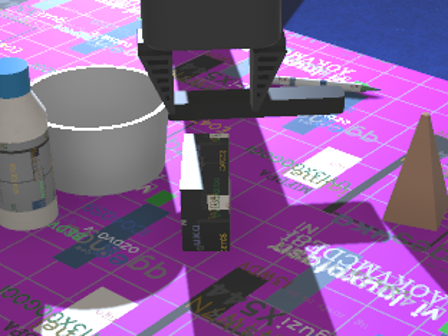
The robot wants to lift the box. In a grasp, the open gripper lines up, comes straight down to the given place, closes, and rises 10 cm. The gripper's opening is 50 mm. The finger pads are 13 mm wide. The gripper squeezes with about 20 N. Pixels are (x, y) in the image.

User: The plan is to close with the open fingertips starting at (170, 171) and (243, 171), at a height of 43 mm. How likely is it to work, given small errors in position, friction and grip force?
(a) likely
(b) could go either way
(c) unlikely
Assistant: a
